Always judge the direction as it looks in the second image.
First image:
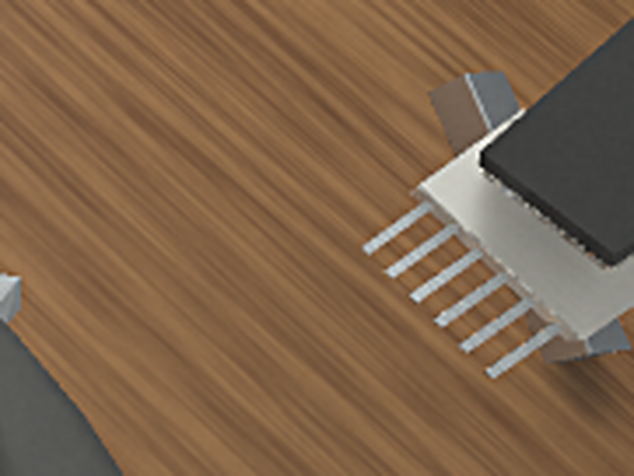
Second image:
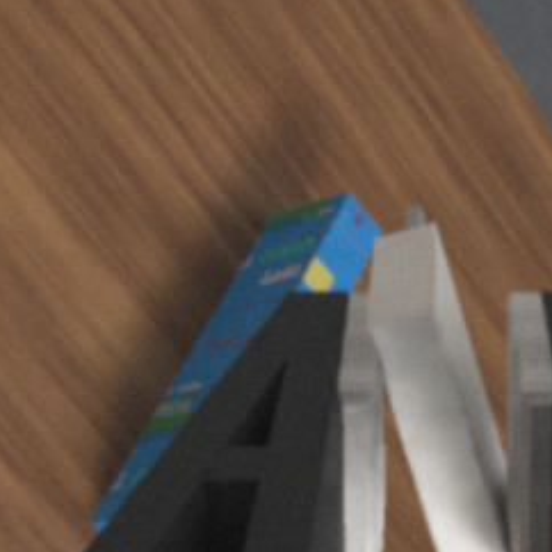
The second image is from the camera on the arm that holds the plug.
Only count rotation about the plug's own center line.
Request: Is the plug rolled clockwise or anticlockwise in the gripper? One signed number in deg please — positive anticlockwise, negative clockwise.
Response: +16
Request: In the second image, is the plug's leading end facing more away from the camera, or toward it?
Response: Away
